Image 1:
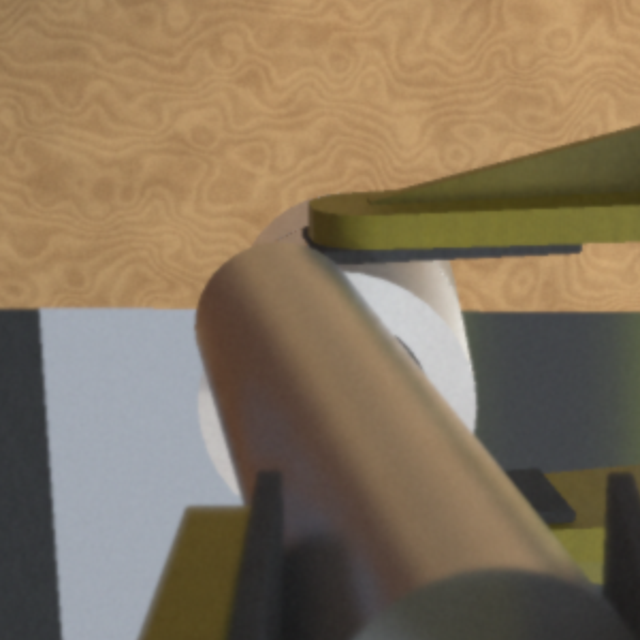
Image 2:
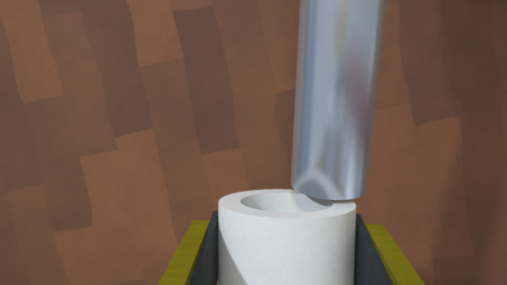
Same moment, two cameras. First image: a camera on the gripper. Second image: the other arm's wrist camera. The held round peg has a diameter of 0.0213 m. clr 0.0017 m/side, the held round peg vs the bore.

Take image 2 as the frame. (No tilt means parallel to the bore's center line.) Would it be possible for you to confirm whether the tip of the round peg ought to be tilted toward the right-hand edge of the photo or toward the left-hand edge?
It ought to be tilted toward the right-hand edge.
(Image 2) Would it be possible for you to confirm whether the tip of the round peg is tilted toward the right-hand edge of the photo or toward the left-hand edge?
It is tilted toward the left-hand edge.
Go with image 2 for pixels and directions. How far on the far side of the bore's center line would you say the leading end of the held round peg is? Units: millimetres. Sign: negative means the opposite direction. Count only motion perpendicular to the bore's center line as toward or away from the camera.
8.2
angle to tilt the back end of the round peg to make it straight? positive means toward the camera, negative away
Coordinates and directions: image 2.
-11°
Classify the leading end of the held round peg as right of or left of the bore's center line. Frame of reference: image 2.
right
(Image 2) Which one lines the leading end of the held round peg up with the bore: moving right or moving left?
left
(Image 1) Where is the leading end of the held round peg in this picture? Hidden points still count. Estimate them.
(278, 324)
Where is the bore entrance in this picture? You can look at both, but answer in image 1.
(336, 406)
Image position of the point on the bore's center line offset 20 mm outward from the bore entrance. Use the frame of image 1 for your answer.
(331, 460)
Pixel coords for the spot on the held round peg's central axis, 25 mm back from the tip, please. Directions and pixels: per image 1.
(305, 377)
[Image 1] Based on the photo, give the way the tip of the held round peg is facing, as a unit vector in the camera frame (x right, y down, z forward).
[-0.13, -0.18, 0.97]
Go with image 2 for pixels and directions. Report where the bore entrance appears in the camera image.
(286, 201)
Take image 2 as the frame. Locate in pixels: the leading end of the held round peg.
(328, 185)
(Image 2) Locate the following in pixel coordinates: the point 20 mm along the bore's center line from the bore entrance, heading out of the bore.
(287, 126)
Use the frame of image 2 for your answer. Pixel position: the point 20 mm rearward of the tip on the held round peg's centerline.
(333, 116)
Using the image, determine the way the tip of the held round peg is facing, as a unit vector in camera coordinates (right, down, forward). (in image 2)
[-0.03, 0.97, 0.26]
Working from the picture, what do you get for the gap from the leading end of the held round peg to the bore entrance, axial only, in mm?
3.4
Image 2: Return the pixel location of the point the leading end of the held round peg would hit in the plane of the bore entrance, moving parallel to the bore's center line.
(328, 197)
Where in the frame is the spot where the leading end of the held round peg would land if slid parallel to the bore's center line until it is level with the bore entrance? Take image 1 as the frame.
(279, 317)
